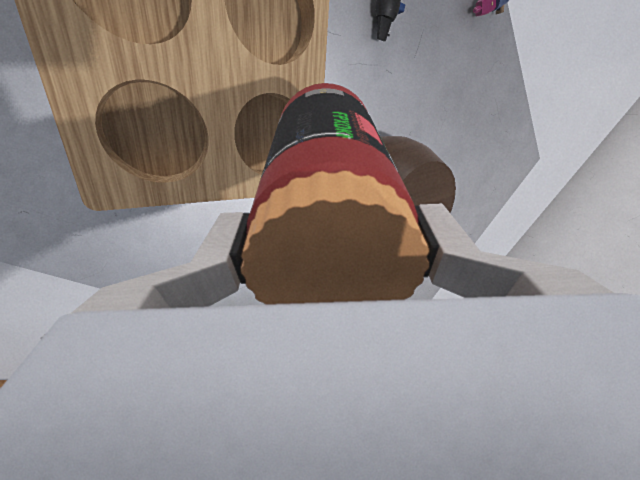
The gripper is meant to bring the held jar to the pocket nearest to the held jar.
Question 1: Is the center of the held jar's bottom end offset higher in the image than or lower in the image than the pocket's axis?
Higher

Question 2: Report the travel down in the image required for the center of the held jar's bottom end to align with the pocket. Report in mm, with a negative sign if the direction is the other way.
8.1

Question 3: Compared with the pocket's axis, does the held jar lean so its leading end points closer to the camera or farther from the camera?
Farther

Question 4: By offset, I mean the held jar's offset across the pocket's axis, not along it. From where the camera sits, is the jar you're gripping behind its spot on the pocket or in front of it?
Behind

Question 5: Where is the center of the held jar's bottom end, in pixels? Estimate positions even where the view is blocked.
(324, 134)

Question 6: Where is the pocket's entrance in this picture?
(274, 137)

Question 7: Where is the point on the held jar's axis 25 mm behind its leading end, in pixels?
(325, 153)

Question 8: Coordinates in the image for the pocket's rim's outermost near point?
(234, 129)

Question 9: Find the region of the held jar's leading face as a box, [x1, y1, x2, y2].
[282, 86, 366, 172]

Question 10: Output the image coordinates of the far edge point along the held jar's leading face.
(361, 149)

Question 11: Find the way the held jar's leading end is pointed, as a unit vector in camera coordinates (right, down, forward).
[-0.01, -0.66, 0.75]

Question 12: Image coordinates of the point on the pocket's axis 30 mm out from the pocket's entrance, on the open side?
(292, 142)

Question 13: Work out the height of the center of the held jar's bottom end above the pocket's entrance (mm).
41.8

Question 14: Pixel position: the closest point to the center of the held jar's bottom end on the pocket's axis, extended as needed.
(300, 145)

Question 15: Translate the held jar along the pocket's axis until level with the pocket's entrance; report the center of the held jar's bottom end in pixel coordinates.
(294, 129)
